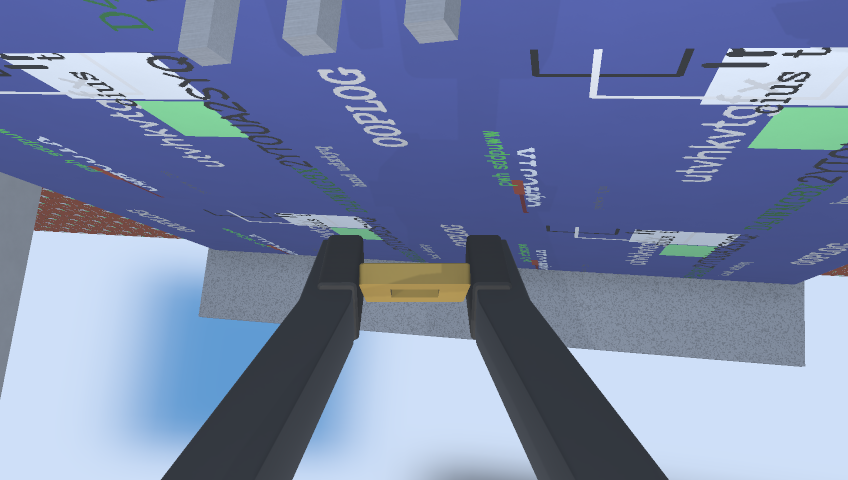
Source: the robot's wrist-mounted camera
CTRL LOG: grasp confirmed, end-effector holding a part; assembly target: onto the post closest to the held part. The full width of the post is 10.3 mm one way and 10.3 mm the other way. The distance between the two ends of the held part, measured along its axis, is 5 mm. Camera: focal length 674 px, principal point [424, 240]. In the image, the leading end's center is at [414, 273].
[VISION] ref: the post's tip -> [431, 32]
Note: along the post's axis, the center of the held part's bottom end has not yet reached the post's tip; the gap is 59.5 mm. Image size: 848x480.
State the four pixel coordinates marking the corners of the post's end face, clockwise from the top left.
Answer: [403, 23], [443, 19], [457, 39], [419, 43]
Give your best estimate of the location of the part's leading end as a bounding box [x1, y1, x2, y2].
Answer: [359, 262, 470, 283]
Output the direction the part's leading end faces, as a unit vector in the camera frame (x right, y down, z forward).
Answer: [0.00, -0.97, 0.25]
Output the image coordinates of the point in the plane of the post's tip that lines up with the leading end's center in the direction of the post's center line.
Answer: [436, 40]
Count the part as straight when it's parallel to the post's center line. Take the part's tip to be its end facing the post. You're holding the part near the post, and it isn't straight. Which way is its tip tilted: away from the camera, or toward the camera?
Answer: away
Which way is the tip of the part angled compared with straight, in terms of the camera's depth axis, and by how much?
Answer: Away from the camera, 4°
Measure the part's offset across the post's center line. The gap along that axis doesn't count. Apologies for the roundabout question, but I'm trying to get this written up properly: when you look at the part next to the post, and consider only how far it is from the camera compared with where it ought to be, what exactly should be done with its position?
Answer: Move it closer to the camera
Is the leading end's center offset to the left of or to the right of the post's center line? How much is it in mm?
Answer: Right, 1.5 mm
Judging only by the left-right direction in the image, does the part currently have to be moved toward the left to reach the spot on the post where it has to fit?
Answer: Yes
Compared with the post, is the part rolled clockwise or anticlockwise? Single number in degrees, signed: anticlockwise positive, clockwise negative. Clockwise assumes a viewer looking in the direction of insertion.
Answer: -22
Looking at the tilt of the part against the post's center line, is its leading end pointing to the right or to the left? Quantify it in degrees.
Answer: Left, 5°
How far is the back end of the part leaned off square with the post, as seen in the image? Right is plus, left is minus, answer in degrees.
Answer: 5°
